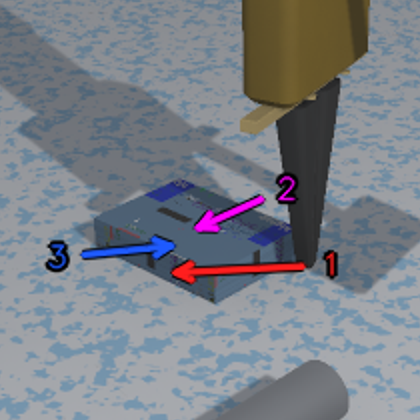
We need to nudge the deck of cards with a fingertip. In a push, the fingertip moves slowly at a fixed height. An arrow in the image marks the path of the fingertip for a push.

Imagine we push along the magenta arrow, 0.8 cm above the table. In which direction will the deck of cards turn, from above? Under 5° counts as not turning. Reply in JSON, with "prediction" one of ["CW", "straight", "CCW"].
{"prediction": "CCW"}
